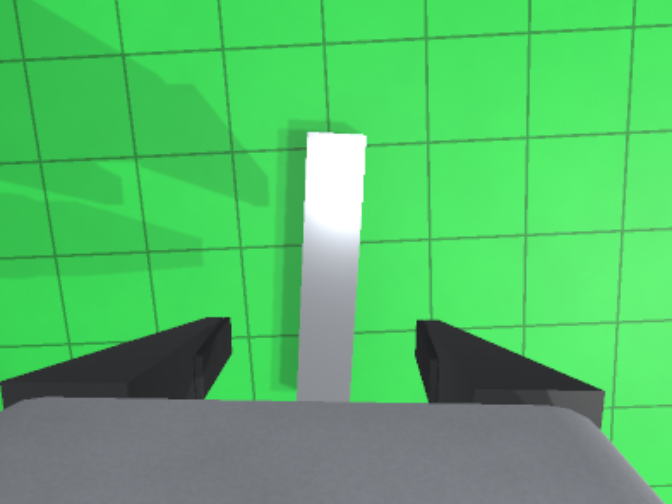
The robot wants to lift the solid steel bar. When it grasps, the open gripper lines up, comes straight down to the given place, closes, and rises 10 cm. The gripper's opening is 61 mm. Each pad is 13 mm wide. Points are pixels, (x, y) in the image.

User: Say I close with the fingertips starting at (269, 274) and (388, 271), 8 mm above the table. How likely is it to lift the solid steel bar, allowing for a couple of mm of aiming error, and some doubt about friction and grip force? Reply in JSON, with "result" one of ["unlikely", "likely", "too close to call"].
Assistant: {"result": "likely"}
